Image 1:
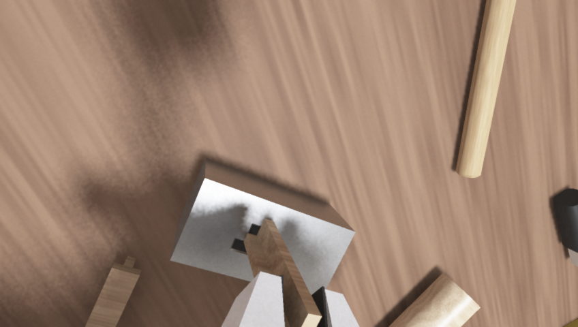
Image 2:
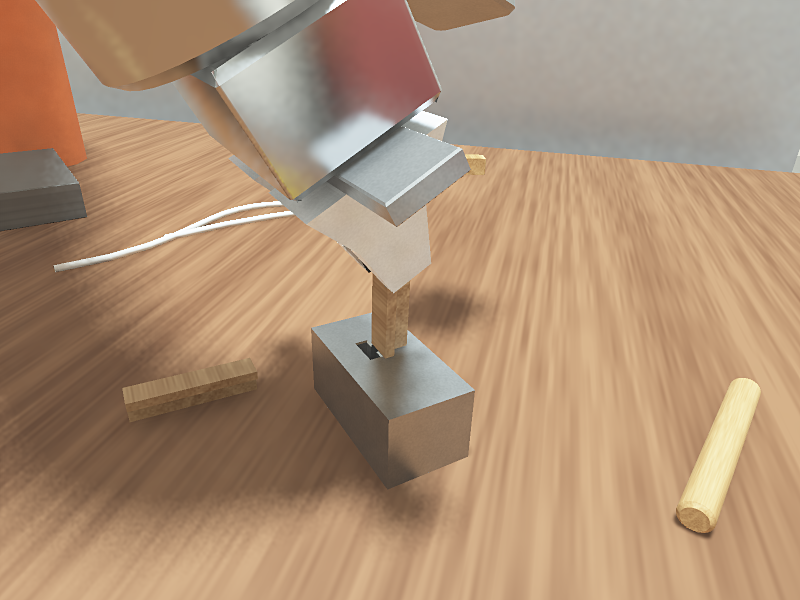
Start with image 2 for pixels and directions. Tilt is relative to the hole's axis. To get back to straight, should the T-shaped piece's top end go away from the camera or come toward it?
Away
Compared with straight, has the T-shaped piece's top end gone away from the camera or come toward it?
Toward
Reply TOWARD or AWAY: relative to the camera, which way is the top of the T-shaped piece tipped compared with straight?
TOWARD
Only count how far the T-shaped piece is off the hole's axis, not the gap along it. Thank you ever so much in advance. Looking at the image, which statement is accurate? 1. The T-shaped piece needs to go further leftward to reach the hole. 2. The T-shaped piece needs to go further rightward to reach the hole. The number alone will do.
1
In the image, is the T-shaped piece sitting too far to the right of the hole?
Yes
